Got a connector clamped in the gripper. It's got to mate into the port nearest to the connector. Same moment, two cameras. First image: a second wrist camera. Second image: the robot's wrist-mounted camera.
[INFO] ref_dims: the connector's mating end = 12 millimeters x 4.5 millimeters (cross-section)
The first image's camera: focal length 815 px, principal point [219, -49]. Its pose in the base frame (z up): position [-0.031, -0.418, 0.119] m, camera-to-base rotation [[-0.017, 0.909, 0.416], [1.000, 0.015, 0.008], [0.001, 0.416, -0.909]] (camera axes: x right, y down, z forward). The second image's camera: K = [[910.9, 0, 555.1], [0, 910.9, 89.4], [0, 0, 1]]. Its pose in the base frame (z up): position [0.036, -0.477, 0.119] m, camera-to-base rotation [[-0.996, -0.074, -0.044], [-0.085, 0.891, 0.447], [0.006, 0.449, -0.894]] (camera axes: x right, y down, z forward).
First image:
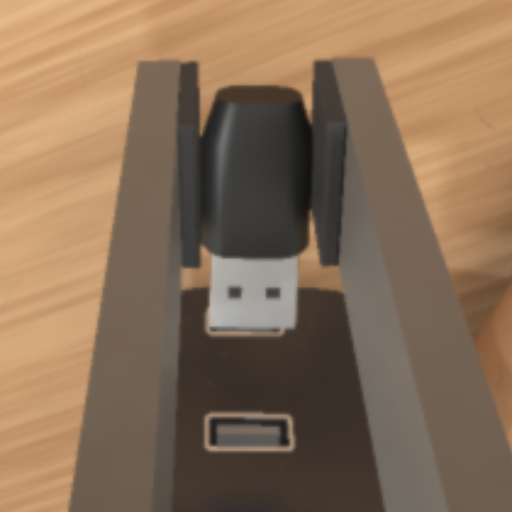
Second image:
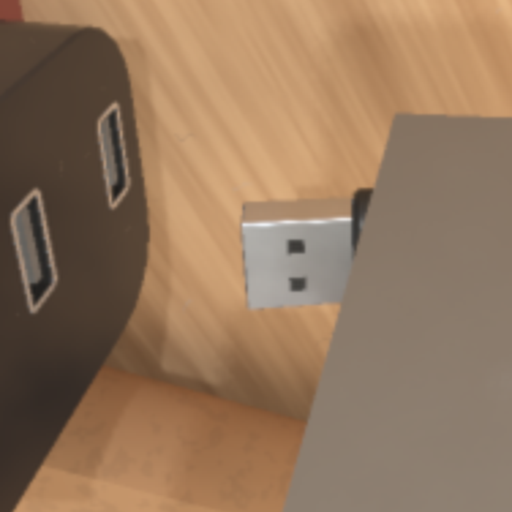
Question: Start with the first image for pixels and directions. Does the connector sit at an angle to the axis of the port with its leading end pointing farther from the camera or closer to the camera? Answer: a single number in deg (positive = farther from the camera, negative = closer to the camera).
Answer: -12

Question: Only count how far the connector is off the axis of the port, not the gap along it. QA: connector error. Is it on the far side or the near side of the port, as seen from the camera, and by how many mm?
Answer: Far side, 1.2 mm

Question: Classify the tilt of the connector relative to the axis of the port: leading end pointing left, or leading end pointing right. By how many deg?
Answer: right, 1 degree

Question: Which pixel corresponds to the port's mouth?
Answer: [248, 432]

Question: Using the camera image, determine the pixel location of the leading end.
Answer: [252, 318]

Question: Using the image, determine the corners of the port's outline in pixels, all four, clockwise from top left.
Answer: [208, 417], [287, 417], [290, 447], [208, 446]

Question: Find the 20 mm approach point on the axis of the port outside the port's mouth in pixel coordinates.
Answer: [253, 339]

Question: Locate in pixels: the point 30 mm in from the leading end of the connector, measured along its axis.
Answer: [258, 122]

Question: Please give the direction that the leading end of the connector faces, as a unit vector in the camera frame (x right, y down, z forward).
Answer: [-0.02, 0.98, 0.22]

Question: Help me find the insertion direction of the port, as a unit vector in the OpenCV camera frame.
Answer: [-0.02, 0.91, 0.42]

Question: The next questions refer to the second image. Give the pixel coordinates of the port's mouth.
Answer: [34, 251]

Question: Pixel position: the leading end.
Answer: [245, 256]

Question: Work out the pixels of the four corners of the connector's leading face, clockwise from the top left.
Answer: [243, 200], [250, 285], [246, 310], [239, 224]

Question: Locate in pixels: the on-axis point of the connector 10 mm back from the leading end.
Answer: [336, 250]

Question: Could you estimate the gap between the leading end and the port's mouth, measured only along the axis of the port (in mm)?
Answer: 22.7 mm

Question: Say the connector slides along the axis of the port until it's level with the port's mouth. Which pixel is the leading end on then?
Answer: [39, 242]

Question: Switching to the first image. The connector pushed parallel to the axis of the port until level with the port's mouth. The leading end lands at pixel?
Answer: [247, 424]

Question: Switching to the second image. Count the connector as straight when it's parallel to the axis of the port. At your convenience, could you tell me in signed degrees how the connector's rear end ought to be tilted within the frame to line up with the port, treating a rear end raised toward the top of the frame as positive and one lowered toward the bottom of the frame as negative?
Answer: -7°

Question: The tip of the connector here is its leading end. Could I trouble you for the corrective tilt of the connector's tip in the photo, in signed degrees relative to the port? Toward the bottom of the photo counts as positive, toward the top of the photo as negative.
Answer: -7°
